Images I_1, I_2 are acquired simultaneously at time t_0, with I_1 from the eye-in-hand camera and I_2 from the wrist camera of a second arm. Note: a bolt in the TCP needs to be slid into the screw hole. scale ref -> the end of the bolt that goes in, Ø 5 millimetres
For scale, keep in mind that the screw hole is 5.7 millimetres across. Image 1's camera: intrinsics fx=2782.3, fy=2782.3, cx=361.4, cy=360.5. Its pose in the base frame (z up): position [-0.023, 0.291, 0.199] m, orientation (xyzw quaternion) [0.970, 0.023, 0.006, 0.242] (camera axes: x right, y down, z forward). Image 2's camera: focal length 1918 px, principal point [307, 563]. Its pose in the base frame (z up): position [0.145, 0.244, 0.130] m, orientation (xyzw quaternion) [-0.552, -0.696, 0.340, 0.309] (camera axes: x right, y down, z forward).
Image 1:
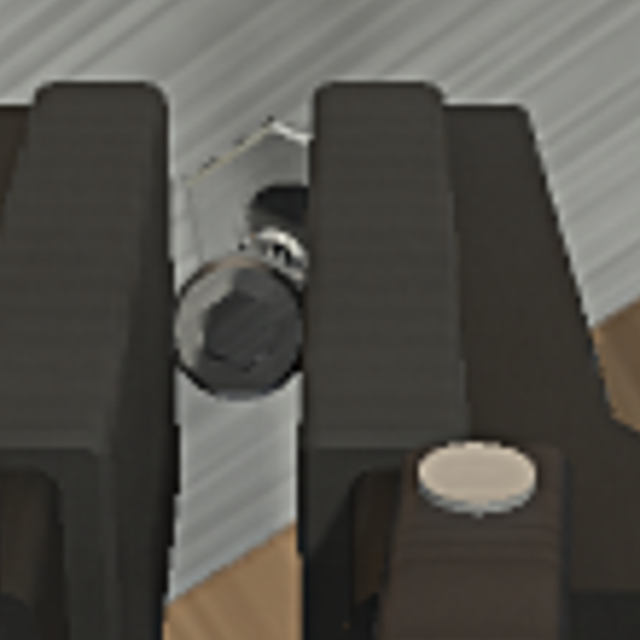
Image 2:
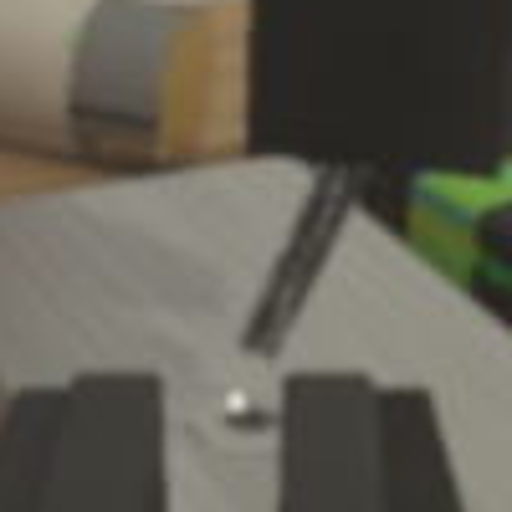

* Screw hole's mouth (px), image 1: [286, 224]
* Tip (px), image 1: [269, 267]
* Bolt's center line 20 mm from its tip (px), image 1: [254, 298]
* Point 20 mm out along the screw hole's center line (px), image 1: [279, 362]
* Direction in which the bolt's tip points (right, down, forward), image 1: [0.01, -0.13, 0.99]
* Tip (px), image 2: [255, 350]
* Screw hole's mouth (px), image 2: [248, 414]
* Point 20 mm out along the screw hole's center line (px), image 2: [256, 240]
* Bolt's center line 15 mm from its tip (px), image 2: [314, 230]
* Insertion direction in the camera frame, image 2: [-0.05, 0.81, 0.58]
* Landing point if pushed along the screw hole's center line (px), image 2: [253, 409]
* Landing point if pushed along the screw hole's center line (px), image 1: [273, 221]
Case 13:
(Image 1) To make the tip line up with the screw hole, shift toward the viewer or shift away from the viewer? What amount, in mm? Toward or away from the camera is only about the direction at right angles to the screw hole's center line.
0.2 mm away
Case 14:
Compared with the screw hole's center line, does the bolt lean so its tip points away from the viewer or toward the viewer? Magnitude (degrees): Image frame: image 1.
20.7° away
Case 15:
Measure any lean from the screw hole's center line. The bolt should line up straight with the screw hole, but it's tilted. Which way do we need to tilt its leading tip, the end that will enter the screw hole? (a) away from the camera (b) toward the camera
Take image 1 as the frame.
b
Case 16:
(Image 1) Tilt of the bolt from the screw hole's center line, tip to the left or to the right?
Right
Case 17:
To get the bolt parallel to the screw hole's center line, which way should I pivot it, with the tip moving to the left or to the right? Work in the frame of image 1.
Left
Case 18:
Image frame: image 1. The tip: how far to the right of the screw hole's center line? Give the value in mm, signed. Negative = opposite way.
-1.0
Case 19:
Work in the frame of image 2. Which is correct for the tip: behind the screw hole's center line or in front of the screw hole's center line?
Behind
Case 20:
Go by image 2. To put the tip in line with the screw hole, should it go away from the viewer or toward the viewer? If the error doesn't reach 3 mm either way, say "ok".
ok
